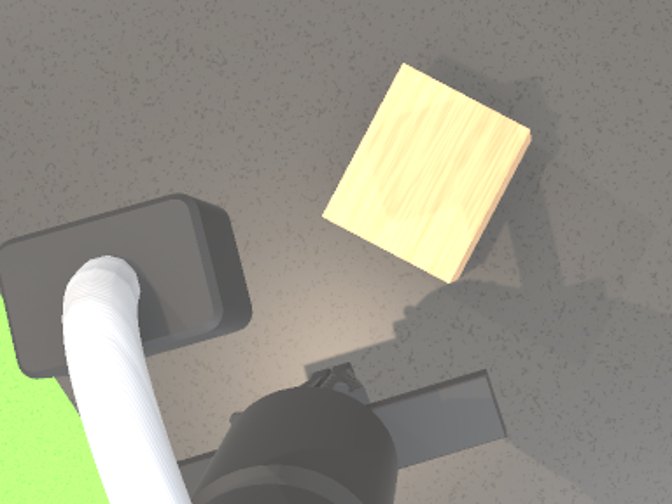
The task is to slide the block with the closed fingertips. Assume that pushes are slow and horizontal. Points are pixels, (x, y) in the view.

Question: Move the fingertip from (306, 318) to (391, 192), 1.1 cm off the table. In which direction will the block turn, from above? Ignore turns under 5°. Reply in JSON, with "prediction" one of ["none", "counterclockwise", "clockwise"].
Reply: {"prediction": "clockwise"}

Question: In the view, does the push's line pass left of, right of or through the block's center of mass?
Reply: Left of it

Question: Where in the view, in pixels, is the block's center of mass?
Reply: (432, 176)
